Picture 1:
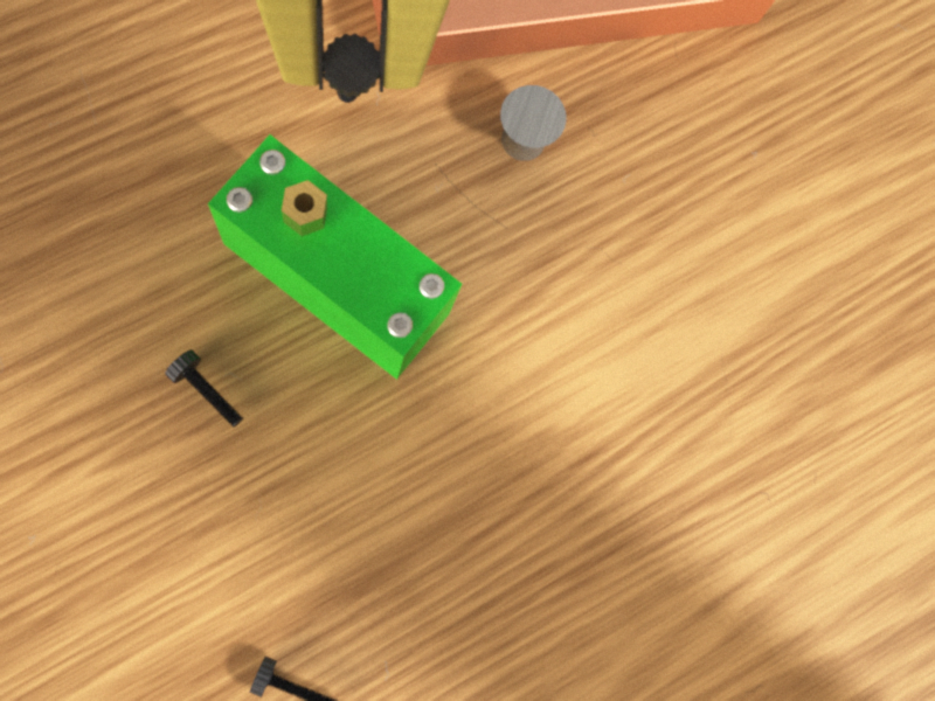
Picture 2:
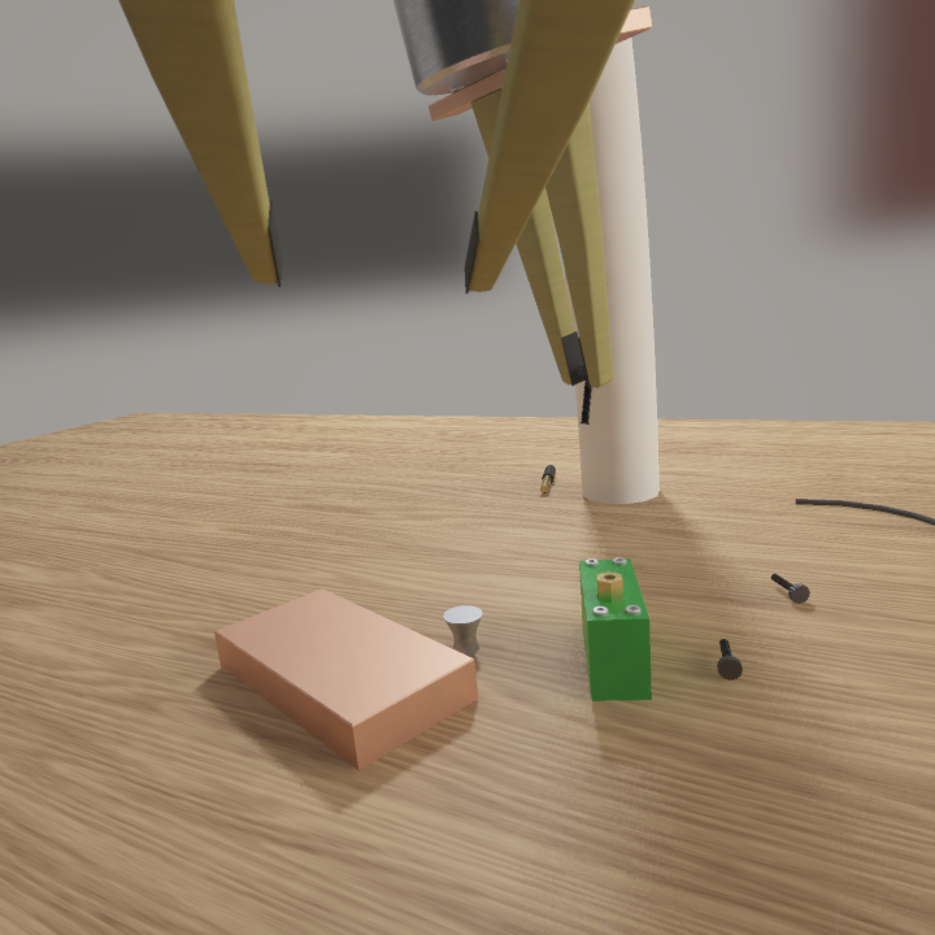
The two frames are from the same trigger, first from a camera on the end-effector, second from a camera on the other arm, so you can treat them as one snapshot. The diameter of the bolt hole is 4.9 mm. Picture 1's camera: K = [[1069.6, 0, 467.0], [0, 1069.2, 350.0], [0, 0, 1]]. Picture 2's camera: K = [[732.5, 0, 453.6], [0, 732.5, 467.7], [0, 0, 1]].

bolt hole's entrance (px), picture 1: (304, 202)
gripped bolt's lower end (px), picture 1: (347, 92)
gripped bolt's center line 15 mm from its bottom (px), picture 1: (350, 73)
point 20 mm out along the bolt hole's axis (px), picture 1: (300, 173)
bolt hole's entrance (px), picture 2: (609, 577)
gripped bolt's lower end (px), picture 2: (584, 424)
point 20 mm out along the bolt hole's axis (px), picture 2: (607, 531)
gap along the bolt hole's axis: 62.8 mm
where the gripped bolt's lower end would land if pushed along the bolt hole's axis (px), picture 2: (591, 570)
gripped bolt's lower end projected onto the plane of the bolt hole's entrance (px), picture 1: (347, 202)
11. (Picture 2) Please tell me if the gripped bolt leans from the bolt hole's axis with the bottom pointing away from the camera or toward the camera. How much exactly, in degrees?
10 deg toward
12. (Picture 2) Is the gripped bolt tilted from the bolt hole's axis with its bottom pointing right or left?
left
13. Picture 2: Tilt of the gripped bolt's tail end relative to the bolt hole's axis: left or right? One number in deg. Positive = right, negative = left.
8
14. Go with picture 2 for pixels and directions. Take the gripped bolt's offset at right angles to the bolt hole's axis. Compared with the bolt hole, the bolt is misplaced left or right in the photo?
Left
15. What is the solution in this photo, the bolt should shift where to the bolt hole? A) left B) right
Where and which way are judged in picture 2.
B
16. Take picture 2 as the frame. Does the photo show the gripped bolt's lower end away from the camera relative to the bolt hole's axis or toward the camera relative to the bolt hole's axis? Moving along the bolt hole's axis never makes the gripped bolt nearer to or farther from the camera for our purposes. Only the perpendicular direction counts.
away
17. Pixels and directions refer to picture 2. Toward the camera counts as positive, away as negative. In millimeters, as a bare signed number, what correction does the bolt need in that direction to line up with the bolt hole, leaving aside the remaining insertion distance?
7.4
